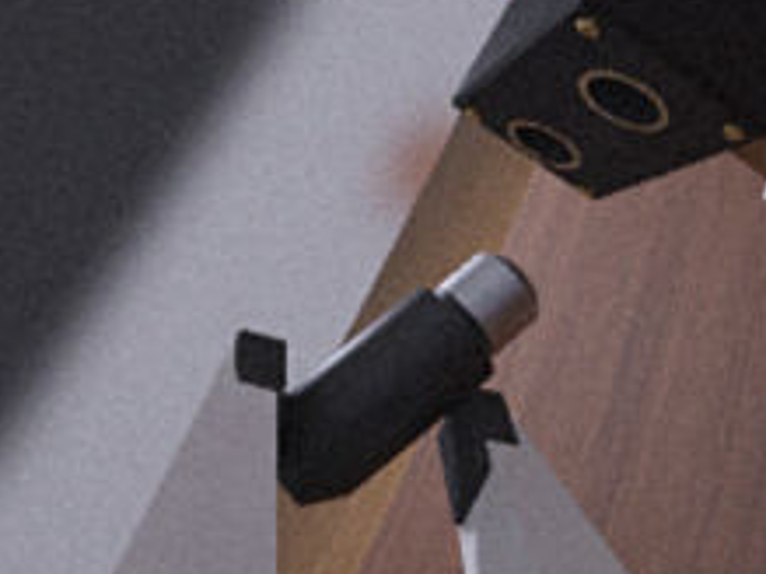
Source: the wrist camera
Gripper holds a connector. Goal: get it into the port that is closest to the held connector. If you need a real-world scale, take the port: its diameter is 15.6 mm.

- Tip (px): [516, 279]
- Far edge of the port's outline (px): [615, 118]

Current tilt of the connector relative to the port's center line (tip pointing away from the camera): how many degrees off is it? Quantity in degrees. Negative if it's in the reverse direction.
5
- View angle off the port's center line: 63°
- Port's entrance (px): [623, 101]
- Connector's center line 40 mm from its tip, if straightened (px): [397, 486]

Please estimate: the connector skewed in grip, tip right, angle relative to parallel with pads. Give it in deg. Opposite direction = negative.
37

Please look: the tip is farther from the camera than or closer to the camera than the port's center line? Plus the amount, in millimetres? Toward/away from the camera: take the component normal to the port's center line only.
Closer, 2.5 mm

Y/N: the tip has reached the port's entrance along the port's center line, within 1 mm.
No
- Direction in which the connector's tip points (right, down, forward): [0.78, -0.57, 0.28]
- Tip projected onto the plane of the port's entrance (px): [614, 90]

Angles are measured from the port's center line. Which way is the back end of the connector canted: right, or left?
It's canted left.

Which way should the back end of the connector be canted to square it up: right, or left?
It should be canted right.
